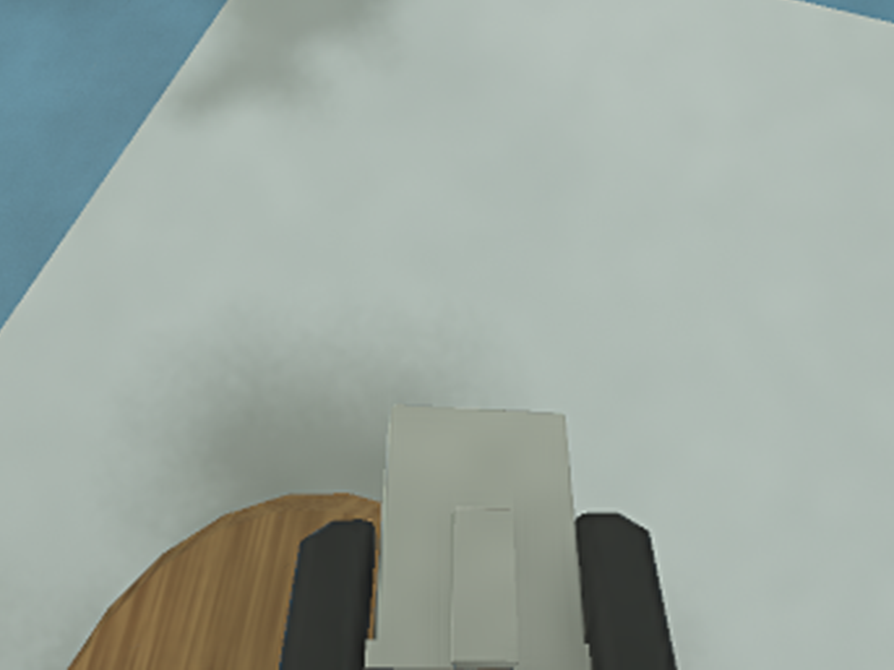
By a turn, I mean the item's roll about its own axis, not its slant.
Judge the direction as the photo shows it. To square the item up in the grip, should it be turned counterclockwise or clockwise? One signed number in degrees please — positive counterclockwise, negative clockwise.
8
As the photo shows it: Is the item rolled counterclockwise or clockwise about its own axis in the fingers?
clockwise
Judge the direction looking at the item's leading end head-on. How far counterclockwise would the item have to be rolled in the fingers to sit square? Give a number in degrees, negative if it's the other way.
-8
